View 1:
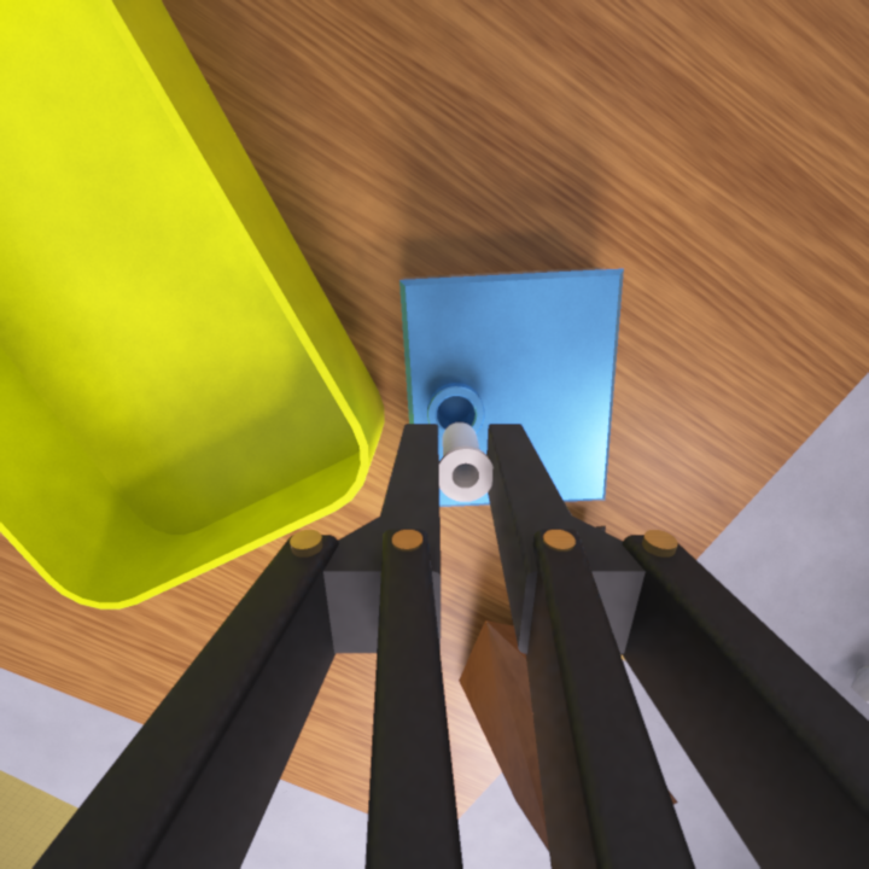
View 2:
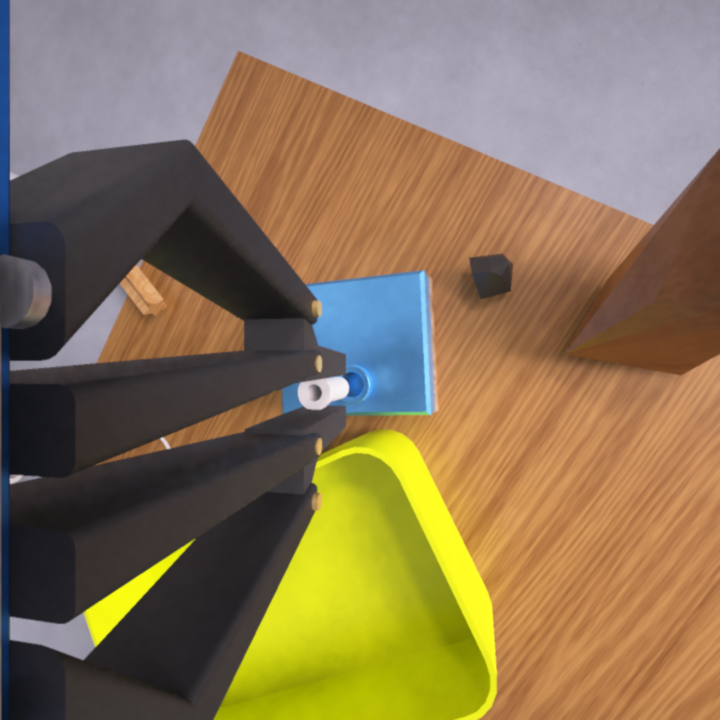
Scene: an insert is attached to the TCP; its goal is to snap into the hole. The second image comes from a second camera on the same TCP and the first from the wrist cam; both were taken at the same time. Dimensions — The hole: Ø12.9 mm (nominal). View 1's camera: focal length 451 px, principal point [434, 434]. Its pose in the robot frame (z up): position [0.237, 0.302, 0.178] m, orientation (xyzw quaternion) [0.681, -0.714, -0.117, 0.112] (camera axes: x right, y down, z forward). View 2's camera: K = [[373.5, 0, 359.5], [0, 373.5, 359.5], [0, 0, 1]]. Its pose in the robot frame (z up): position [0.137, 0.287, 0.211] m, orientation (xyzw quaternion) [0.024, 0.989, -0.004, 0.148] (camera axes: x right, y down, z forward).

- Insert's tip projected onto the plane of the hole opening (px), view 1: [456, 418]
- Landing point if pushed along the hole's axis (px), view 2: [353, 384]
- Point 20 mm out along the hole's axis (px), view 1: [459, 434]
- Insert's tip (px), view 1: [459, 439]
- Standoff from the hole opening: 21 mm
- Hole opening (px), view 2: [351, 384]
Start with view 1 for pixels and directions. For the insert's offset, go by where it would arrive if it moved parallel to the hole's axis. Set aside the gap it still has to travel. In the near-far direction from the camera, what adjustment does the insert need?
Move it nearer the camera.
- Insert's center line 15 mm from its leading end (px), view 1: [462, 458]
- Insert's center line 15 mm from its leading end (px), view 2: [325, 390]
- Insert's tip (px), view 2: [338, 387]
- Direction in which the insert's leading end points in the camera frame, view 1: [0.00, -0.32, 0.95]
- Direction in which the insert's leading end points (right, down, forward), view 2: [0.29, 0.00, 0.96]
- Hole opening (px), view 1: [456, 414]
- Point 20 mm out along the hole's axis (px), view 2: [337, 387]
